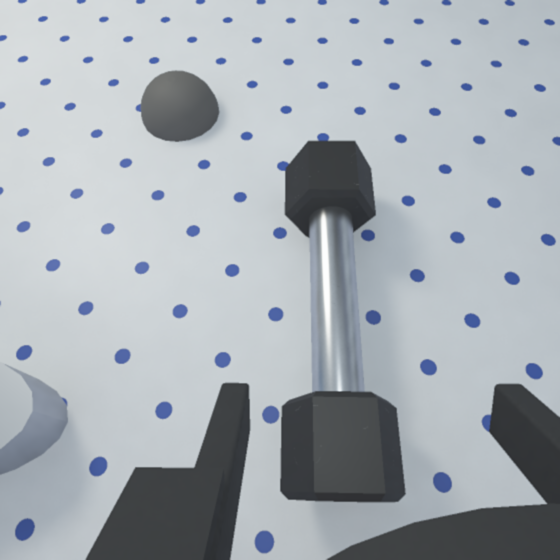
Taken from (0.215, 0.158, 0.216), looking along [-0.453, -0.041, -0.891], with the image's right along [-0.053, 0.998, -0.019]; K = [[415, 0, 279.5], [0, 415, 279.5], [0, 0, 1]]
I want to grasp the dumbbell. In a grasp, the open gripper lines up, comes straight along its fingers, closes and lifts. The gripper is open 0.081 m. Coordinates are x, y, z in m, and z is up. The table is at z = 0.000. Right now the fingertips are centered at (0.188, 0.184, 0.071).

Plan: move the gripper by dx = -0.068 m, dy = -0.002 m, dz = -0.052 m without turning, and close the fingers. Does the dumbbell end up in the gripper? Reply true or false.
true

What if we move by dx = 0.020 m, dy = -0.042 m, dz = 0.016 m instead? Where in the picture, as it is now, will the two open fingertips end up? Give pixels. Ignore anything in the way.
(93, 460) and (375, 462)

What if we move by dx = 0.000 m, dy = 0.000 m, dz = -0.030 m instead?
(256, 420) and (457, 421)

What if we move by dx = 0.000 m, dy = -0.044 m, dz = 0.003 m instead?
(119, 398) and (359, 399)
